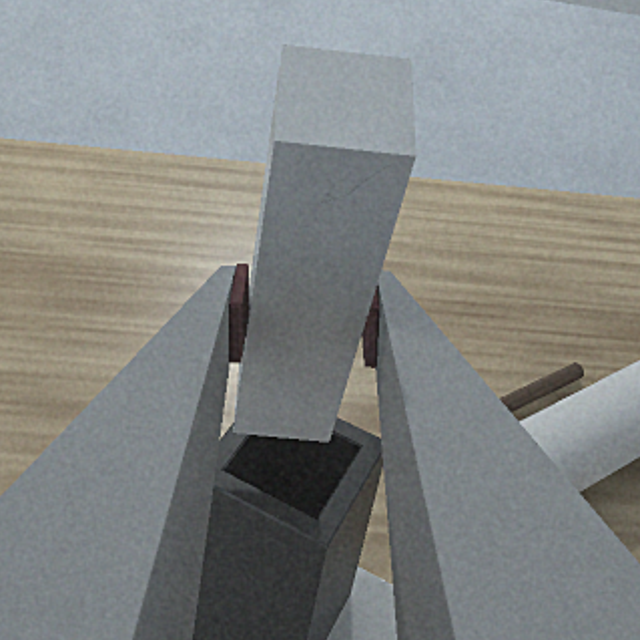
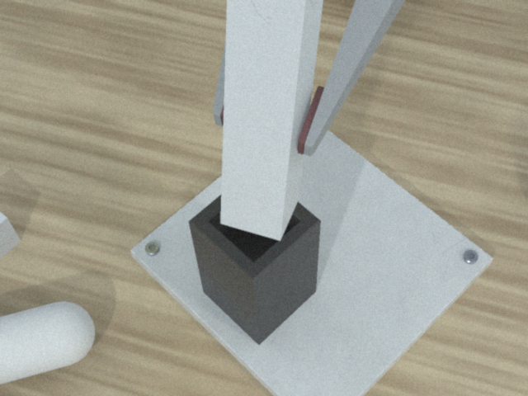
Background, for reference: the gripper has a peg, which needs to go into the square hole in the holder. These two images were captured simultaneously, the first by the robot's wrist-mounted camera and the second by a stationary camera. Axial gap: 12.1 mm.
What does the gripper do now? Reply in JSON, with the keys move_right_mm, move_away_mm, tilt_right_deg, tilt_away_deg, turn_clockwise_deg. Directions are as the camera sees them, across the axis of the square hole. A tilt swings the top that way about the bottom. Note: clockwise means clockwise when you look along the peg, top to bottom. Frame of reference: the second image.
{"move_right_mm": -1.8, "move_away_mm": 4.2, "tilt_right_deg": -5, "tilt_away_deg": -14, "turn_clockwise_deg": 27}
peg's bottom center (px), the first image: (283, 393)
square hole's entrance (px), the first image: (293, 457)
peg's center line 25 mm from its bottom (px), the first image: (300, 314)
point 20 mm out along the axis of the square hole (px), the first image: (307, 377)
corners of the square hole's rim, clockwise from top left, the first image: (273, 403), (360, 445), (316, 517), (223, 469)
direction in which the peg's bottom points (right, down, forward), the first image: [-0.11, 0.66, 0.74]
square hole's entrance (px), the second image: (254, 220)
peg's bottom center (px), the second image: (260, 210)
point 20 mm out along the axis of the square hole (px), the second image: (251, 181)
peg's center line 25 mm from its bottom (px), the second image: (266, 138)
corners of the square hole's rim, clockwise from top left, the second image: (208, 220), (255, 181), (300, 220), (253, 261)
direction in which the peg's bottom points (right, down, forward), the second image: [-0.06, 0.71, 0.70]
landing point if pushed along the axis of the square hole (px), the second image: (261, 233)
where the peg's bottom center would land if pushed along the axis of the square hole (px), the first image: (276, 441)
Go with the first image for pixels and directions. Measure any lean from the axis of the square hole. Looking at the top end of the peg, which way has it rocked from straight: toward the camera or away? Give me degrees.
Toward the camera, 15°
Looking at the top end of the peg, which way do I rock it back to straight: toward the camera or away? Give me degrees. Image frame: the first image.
Away from the camera, 15°
